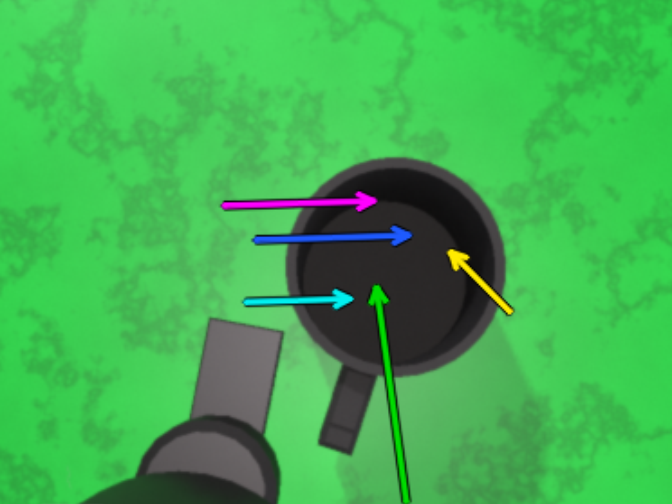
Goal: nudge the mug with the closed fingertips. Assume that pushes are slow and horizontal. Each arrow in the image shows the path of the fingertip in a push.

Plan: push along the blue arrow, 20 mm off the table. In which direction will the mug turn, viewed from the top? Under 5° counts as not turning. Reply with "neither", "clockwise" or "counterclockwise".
clockwise
